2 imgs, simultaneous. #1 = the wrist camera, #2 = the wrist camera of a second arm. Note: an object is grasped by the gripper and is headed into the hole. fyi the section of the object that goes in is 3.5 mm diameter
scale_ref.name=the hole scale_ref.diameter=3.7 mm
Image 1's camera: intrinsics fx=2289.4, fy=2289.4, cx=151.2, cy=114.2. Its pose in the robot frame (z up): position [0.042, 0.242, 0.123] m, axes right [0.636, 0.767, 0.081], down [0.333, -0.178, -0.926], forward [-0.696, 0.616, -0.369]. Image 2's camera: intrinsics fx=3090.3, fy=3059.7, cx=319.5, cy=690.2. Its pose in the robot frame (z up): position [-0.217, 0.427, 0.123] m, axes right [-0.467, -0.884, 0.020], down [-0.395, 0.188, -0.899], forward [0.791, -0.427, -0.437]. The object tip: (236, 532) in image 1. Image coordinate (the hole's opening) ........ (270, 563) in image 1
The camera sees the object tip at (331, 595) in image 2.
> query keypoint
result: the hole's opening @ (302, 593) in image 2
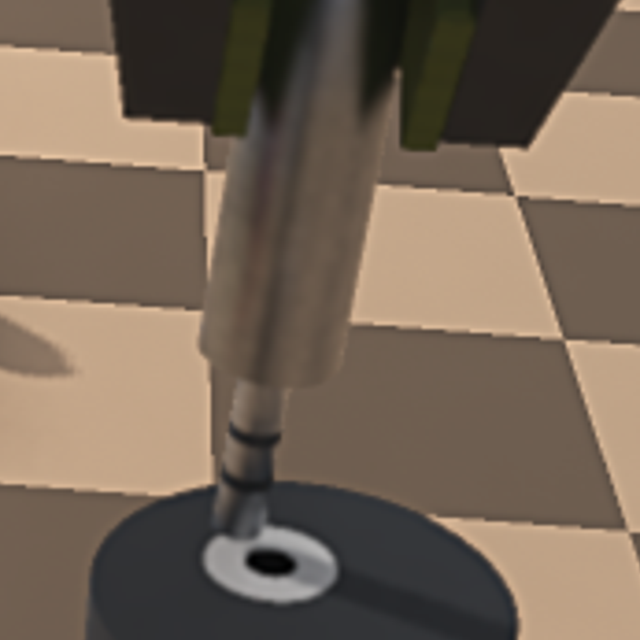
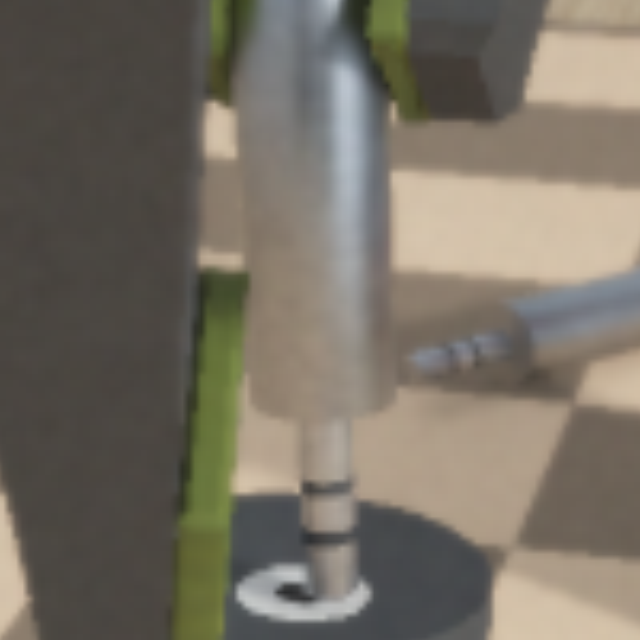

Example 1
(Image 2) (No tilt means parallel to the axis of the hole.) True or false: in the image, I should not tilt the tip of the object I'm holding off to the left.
False
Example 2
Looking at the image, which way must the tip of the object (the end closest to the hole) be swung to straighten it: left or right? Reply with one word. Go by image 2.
left
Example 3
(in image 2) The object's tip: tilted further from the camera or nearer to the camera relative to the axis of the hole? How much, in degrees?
1° nearer
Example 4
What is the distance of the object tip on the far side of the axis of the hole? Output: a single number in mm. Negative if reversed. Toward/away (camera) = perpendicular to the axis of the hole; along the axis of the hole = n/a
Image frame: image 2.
-2.5
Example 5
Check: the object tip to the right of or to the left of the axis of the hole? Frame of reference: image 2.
right
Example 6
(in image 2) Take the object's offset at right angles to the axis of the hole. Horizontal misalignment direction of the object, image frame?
right
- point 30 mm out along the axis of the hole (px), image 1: (318, 155)
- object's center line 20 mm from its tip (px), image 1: (284, 271)
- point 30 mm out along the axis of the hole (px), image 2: (311, 159)
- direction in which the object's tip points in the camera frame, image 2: [0.04, 0.90, 0.42]
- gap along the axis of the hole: 0.9 mm
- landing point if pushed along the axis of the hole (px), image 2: (330, 608)
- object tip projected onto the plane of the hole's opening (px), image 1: (235, 544)
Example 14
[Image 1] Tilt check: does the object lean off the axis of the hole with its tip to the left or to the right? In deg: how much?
3° left
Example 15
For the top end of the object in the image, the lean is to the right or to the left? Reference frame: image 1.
right
